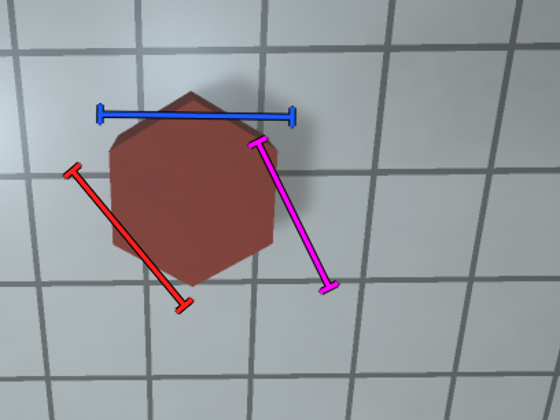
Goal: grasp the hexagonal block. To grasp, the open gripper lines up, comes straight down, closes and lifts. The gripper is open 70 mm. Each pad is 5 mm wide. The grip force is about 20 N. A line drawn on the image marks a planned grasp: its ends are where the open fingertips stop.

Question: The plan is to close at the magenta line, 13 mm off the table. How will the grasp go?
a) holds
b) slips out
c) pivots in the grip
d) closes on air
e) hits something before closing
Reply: e
